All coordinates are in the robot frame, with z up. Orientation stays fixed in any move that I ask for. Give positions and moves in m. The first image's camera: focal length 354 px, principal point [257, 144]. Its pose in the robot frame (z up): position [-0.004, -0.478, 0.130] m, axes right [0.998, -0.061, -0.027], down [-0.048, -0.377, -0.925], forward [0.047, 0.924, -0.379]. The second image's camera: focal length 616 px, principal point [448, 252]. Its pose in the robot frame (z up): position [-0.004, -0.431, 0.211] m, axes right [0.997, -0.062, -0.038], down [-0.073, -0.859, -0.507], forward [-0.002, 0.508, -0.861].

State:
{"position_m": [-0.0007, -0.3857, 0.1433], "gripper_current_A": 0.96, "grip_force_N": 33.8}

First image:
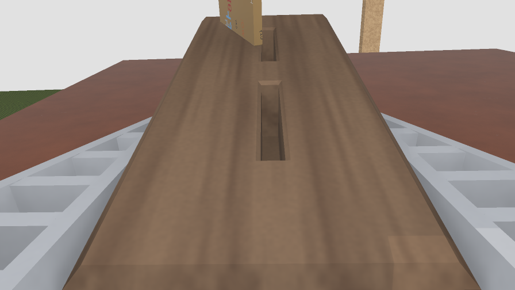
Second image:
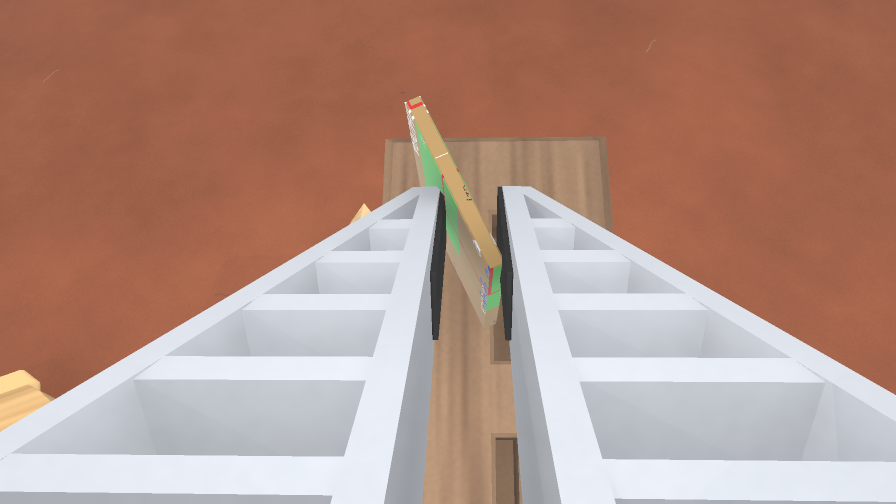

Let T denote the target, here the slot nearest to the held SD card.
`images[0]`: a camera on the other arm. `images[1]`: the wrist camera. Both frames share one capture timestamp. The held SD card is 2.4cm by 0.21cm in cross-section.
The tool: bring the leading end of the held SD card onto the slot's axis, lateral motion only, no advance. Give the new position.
[0.0065, -0.3895, 0.1426]
